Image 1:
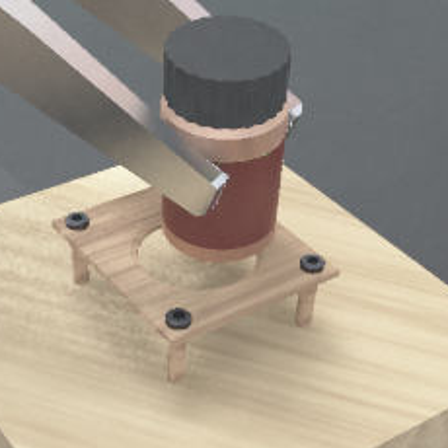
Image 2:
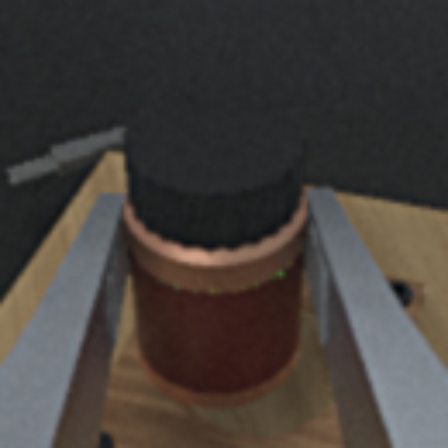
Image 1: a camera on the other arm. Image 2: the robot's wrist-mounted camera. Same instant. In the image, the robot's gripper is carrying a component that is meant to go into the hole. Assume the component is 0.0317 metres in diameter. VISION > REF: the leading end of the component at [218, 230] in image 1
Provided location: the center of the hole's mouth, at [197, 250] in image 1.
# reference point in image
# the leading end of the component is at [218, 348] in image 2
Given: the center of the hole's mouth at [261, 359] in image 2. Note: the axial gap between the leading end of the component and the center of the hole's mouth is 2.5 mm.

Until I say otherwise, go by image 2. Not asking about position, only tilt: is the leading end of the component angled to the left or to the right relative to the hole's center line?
Left
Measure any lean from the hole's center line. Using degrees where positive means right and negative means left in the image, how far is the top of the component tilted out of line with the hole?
4.0°
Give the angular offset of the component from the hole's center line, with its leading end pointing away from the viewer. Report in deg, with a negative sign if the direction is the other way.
-1.2
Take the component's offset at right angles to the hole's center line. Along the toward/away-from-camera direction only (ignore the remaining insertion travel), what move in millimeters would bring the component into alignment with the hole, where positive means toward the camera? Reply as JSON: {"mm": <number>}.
{"mm": 1.9}
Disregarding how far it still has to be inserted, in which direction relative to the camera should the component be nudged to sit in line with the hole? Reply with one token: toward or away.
toward
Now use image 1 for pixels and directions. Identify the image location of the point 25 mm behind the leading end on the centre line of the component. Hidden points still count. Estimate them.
[222, 151]
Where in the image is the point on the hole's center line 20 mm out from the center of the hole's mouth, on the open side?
[200, 185]
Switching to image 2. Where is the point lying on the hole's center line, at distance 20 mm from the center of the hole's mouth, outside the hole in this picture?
[255, 290]
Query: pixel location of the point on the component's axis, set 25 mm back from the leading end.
[217, 257]
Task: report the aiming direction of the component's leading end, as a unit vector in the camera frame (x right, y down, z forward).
[0.00, 0.80, 0.60]
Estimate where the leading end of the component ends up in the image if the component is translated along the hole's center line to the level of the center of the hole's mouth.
[220, 356]
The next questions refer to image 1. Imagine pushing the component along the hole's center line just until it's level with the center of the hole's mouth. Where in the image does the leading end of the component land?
[217, 238]
